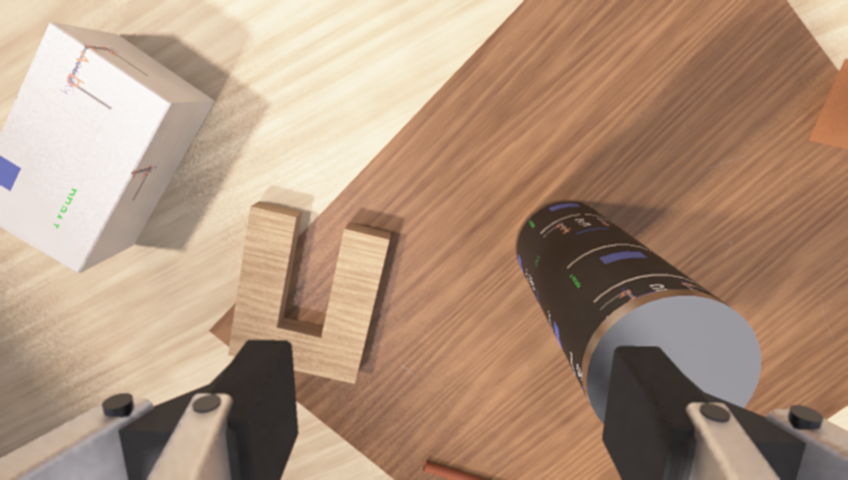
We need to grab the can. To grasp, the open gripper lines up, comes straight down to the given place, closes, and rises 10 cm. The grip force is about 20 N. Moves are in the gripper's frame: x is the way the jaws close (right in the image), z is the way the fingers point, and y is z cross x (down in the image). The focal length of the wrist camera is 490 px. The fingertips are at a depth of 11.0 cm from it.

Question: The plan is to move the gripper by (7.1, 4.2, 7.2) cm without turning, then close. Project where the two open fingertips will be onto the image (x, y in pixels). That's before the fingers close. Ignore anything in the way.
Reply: (533, 378) and (713, 382)

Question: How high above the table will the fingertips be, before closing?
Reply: 10.0 cm

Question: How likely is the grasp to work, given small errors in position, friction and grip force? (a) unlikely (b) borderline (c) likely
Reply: b

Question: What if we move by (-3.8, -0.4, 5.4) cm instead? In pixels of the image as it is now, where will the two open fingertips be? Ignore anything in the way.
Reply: (224, 281) and (437, 284)

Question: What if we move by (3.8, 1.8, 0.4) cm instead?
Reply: (459, 447) and (749, 453)

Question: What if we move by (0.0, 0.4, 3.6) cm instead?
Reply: (328, 330) and (564, 334)
